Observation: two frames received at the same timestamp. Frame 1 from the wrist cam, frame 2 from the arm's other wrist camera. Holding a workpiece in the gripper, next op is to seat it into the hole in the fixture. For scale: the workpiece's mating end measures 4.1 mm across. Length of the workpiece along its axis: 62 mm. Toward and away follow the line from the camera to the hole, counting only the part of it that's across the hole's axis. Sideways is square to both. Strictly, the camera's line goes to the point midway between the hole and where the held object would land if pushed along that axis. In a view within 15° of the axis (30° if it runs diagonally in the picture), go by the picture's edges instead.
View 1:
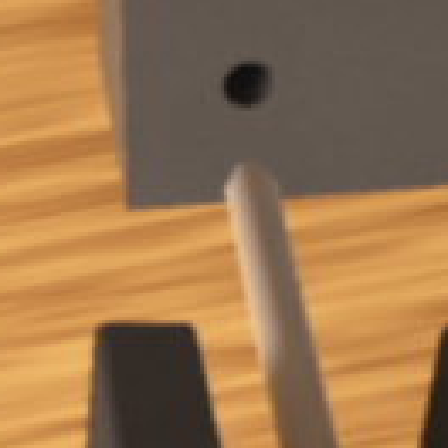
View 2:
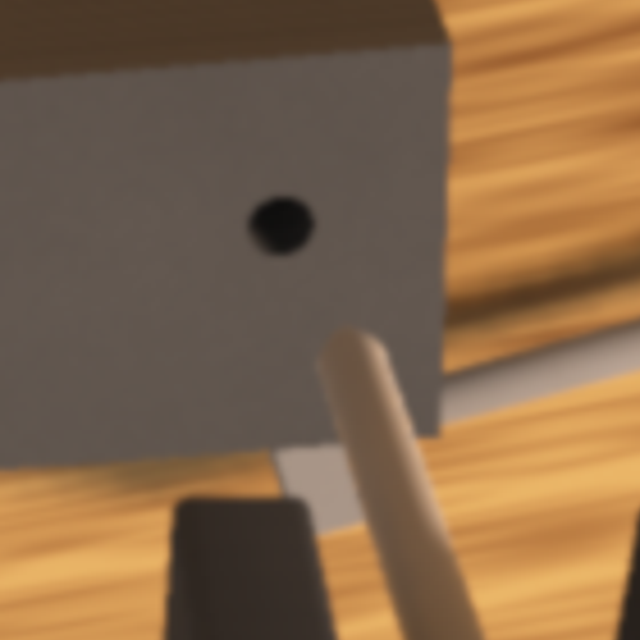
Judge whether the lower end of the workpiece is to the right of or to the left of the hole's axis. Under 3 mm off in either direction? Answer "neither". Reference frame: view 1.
neither
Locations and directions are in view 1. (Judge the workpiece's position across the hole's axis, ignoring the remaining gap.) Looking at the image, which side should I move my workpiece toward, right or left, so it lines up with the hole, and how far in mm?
Right, 2.2 mm
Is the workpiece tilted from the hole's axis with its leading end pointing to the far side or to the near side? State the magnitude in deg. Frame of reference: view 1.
near side, 3°
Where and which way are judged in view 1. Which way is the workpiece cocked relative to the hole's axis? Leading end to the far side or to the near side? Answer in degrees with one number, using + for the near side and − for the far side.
3
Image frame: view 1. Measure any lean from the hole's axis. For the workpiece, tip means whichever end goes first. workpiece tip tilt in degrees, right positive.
2
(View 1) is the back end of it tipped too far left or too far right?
left
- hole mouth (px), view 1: (248, 84)
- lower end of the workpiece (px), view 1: (247, 173)
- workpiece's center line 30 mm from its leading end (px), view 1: (297, 398)
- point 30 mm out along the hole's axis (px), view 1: (302, 259)
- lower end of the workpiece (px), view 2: (345, 344)
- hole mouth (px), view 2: (280, 226)
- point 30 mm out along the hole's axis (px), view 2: (337, 468)
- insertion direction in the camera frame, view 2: [0.00, -0.59, 0.81]
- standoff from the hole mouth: 1.60 cm
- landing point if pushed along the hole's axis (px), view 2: (314, 224)
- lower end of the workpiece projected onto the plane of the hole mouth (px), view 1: (222, 86)
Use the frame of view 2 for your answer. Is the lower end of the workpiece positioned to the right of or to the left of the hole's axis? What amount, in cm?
right, 0.22 cm
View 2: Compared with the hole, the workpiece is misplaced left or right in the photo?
Right
